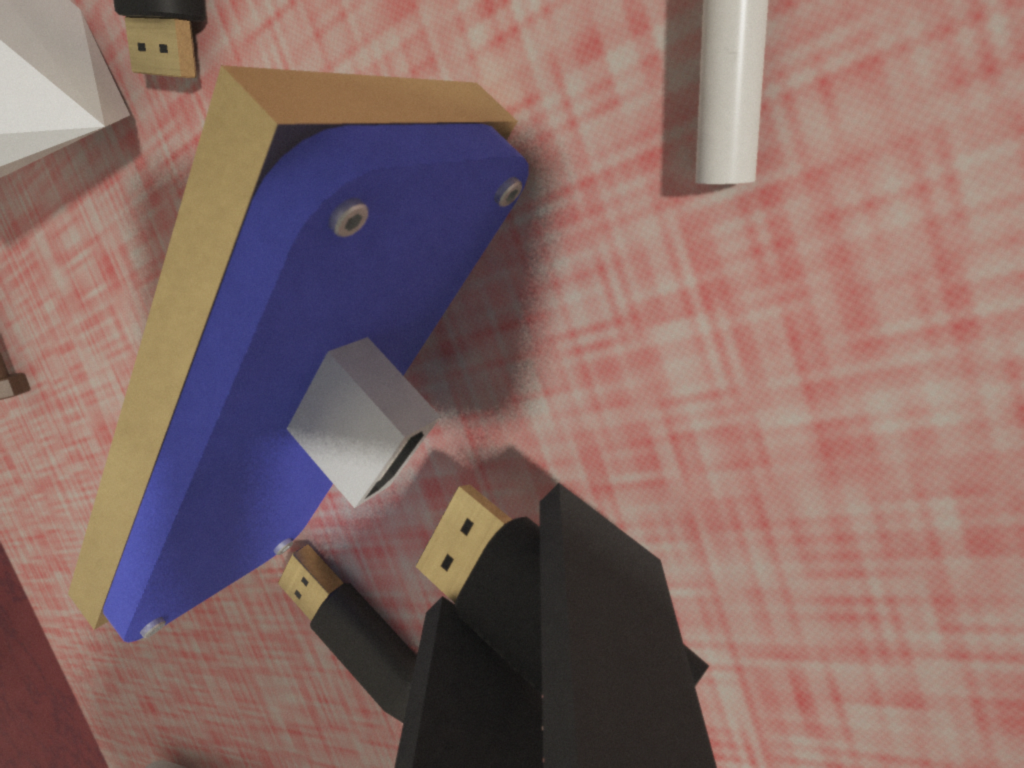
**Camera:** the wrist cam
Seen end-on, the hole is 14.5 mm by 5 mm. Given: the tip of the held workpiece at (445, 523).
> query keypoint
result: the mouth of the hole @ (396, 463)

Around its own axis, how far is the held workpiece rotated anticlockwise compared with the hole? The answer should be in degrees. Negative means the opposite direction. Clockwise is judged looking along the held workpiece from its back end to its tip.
-18

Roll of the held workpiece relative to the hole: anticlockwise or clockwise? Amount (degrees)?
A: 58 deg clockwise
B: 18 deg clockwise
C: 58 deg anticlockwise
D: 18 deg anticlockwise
B

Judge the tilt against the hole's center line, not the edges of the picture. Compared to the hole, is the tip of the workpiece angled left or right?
Left.

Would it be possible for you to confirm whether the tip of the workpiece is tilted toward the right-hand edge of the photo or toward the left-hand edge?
It is tilted toward the left-hand edge.

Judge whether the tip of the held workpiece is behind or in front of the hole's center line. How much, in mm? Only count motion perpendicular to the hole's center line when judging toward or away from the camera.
6 mm behind

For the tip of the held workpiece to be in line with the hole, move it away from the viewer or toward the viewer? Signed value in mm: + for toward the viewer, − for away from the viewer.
+6

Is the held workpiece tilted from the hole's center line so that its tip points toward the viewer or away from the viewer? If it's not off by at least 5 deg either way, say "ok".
away

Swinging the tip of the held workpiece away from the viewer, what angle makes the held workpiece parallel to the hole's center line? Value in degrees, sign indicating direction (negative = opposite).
-18

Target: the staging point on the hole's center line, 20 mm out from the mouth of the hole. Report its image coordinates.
(494, 574)

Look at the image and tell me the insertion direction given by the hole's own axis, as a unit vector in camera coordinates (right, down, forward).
[-0.68, -0.71, 0.18]

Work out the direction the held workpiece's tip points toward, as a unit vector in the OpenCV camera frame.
[-0.73, -0.52, 0.44]

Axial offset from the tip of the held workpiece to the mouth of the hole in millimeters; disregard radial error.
10 mm

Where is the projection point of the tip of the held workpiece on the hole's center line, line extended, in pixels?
(444, 517)

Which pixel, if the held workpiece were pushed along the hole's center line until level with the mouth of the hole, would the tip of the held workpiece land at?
(399, 472)
